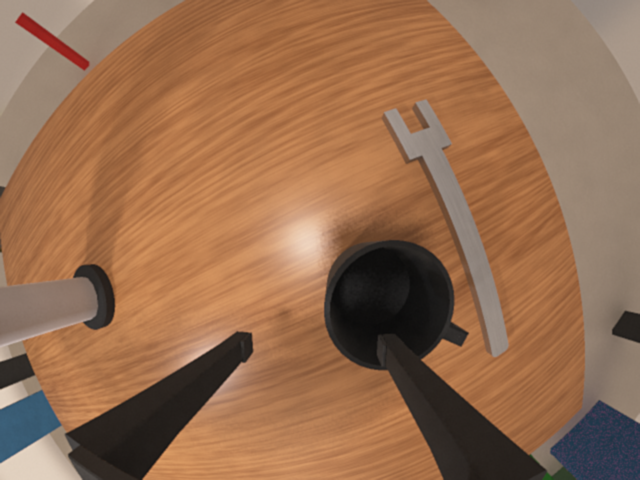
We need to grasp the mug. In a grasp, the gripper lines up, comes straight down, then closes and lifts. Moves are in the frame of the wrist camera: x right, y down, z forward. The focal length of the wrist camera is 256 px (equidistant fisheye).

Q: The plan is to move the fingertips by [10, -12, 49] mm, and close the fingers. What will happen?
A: It's held firmly, and lifts cleanly.

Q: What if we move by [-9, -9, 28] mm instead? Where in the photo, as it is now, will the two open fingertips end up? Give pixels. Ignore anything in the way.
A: [250, 314] and [356, 316]

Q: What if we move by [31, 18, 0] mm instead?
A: [304, 369] and [422, 365]
